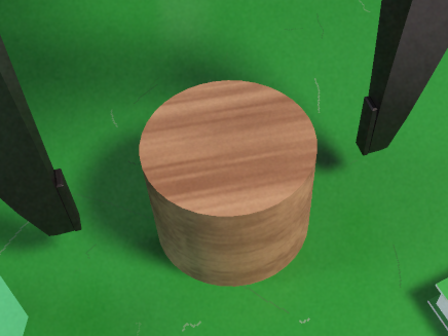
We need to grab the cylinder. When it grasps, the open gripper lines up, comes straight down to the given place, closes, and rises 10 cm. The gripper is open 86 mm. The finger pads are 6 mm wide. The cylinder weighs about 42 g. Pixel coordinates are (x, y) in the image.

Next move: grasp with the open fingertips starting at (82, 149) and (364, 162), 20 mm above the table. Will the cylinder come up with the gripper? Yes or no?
Yes
